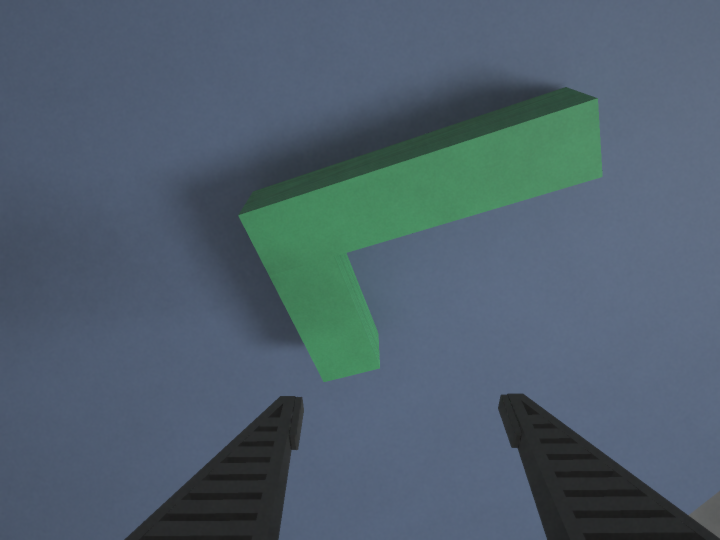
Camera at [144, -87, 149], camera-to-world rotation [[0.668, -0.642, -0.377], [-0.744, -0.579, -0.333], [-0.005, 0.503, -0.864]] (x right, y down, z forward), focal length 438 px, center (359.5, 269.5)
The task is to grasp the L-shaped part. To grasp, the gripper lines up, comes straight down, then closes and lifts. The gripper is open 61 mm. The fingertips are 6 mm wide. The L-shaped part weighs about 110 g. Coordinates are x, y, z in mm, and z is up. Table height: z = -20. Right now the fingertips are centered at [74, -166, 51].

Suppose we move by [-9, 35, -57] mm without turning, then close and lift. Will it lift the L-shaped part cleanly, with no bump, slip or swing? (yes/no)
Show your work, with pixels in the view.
Open fingertips: [238, 266] and [388, 263]
Their height above the table: 15 mm
Way in: clear.
The fingers overlap it by 10 mm from their tips.
Width at the pads: 29 mm
Once gripped, the pads press on it about 15° from head-on.
Weight: about 110 g
Center of mass: [382, 228], 37 mm horizontally from the middle of where it's gripped
The pads can hold that.
Answer: yes

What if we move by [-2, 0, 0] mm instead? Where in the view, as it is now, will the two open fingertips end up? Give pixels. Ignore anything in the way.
[298, 407] and [492, 405]

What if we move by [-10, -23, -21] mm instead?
[340, 404] and [501, 402]
